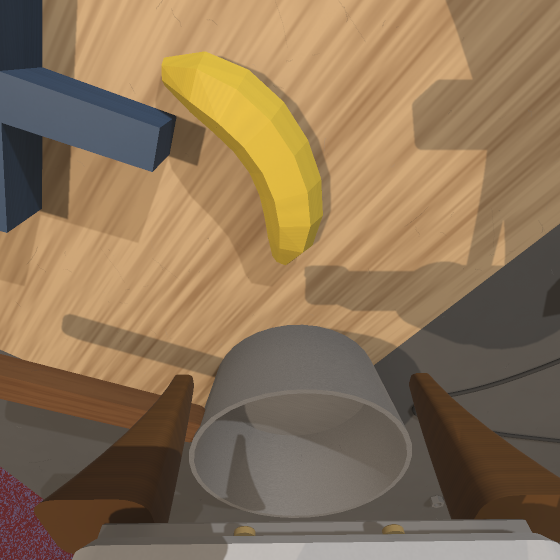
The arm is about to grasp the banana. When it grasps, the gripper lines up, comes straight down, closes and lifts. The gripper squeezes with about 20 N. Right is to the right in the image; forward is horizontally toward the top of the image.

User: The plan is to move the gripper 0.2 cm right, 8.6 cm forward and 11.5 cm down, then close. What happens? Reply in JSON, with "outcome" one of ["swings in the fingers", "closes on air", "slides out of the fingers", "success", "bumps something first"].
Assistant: {"outcome": "bumps something first"}

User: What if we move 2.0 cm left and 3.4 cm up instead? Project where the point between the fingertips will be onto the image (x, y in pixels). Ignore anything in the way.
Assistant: (241, 472)

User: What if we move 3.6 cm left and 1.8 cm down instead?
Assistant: (211, 347)

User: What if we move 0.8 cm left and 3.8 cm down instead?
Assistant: (280, 315)

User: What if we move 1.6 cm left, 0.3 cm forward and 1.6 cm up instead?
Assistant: (255, 412)
